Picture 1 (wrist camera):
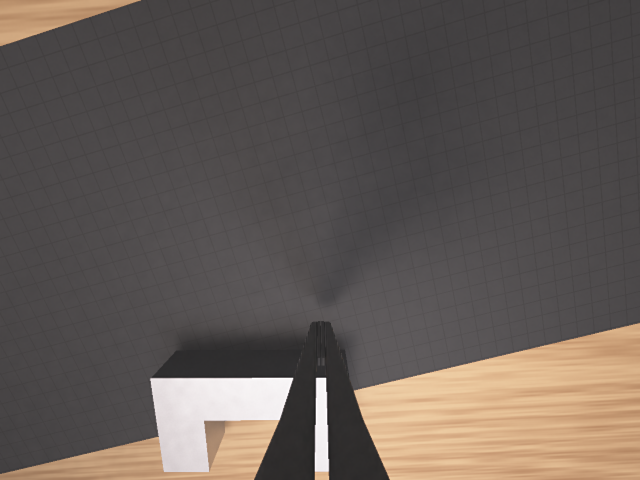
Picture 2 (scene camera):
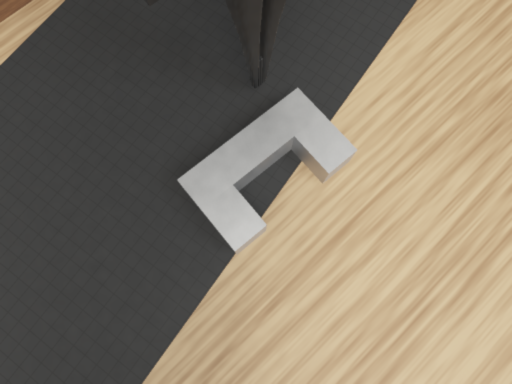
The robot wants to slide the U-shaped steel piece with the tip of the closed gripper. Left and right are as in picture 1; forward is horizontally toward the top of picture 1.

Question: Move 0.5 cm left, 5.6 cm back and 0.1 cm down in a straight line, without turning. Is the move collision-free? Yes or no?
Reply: No
